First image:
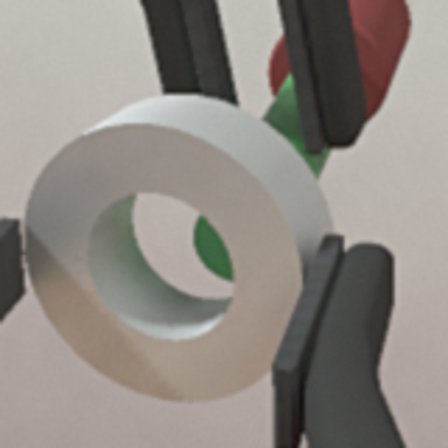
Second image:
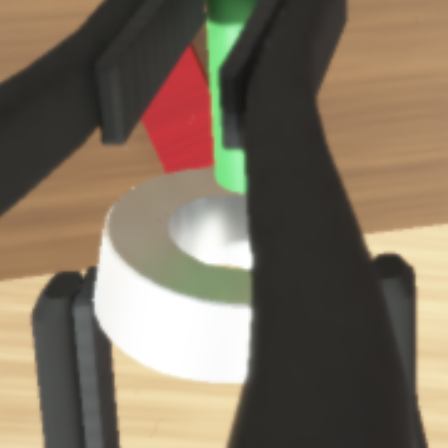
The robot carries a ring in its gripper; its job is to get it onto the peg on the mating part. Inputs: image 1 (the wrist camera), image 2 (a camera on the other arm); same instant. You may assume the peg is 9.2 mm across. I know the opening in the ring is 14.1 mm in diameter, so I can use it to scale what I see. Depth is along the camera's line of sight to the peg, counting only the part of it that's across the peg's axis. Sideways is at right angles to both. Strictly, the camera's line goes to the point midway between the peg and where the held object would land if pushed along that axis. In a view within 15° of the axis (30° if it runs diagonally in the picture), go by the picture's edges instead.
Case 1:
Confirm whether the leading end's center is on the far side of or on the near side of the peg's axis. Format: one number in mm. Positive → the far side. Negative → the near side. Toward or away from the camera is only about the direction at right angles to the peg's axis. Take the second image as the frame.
-3
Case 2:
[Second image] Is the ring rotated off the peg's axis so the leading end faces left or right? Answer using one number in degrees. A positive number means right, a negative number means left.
11
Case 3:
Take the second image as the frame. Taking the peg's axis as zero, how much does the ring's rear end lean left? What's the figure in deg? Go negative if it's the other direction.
11
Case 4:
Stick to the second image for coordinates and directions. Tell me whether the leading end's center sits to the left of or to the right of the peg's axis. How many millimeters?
3 mm left
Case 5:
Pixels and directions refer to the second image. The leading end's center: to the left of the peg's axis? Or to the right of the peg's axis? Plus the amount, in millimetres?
3 mm left
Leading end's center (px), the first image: (201, 230)
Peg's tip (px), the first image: (239, 240)
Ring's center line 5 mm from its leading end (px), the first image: (178, 251)
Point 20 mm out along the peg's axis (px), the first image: (190, 330)
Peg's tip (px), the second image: (259, 172)
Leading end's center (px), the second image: (236, 230)
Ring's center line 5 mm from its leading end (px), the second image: (229, 270)
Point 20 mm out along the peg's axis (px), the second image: (267, 333)
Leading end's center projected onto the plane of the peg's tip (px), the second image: (234, 186)
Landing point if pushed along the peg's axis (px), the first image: (214, 211)
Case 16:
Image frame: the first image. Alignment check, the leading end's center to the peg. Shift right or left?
Right
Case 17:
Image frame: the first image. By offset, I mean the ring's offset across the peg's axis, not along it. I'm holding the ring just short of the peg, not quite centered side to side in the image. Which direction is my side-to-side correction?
Rightward.
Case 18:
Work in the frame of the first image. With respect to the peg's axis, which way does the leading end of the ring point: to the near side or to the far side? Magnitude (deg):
7 deg to the near side
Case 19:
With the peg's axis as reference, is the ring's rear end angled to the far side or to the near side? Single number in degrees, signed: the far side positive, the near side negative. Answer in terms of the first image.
7
